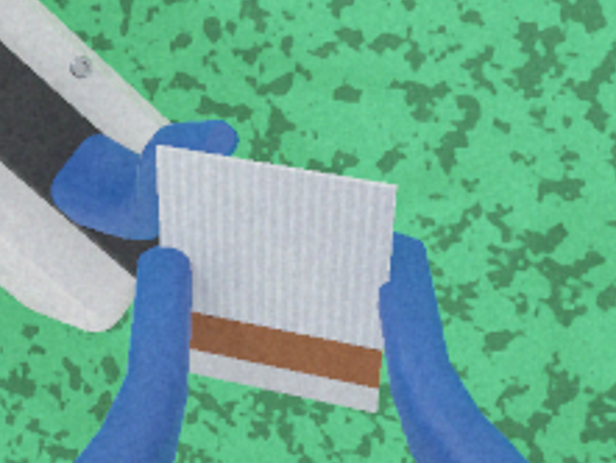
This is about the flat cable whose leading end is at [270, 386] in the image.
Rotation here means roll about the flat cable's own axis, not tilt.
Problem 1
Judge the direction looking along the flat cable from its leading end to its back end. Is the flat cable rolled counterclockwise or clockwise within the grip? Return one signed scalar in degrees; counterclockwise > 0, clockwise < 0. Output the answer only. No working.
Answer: +15
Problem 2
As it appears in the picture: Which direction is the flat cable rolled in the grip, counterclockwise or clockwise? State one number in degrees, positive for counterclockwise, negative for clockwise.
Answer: -15
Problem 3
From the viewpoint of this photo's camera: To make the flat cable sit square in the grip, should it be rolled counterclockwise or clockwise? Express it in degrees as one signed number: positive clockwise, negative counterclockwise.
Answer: -15
